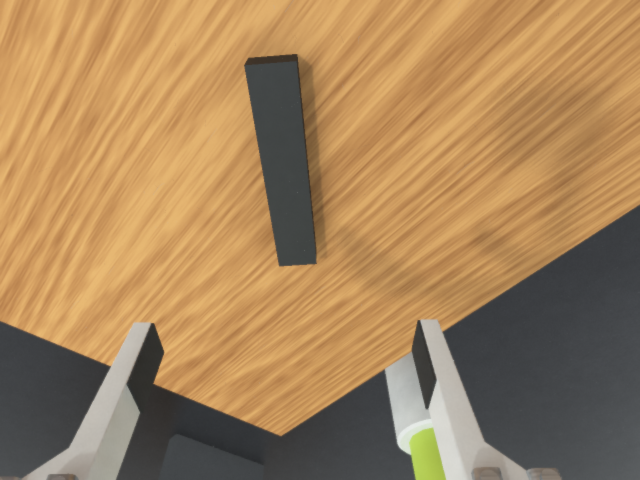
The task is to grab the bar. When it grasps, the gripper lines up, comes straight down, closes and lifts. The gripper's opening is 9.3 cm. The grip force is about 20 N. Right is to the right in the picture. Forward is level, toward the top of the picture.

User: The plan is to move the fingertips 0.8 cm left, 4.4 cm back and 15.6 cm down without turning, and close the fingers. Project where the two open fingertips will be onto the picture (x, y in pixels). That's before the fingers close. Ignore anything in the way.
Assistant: [226, 208] and [353, 208]

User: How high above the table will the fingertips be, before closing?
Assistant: 0.8 cm

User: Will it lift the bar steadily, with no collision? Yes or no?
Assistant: Yes

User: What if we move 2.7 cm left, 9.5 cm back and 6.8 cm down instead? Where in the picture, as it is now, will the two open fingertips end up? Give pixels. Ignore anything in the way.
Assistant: [183, 351] and [329, 349]

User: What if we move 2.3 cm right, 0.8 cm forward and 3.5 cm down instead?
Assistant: [235, 257] and [454, 256]

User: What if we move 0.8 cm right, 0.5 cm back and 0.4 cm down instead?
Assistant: [187, 338] and [431, 335]

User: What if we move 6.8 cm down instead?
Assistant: [200, 229] and [386, 227]

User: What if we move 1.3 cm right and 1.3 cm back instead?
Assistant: [201, 359] and [442, 356]

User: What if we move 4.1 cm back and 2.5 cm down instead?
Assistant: [196, 353] and [391, 350]

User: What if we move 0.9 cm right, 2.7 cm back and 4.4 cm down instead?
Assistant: [217, 303] and [406, 301]

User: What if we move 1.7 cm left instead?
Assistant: [111, 338] and [366, 335]
